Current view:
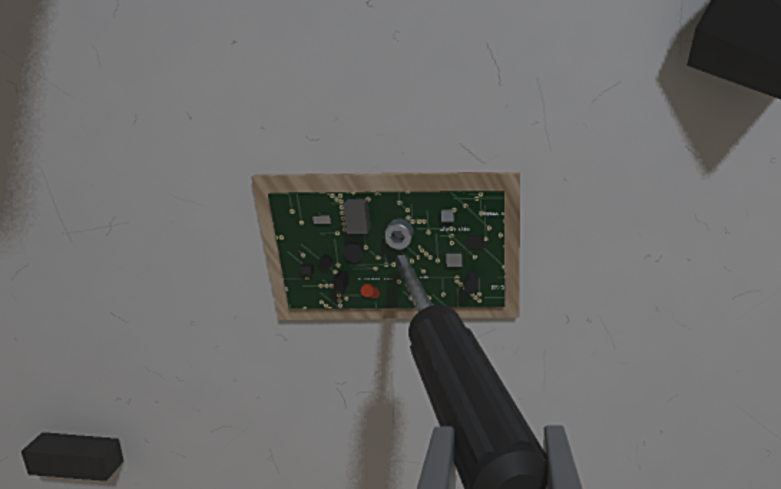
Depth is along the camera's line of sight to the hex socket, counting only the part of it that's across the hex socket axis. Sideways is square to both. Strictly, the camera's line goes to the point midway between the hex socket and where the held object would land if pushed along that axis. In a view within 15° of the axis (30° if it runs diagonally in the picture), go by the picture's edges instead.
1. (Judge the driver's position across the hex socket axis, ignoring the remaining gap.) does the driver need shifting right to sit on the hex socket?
no

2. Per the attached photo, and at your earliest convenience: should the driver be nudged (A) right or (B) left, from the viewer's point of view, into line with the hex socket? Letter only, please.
B

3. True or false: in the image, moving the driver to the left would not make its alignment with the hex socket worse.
True

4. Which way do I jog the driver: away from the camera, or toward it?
toward

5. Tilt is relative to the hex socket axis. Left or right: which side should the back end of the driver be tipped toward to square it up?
Left

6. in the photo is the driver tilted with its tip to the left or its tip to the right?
left

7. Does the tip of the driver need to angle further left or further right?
Further right
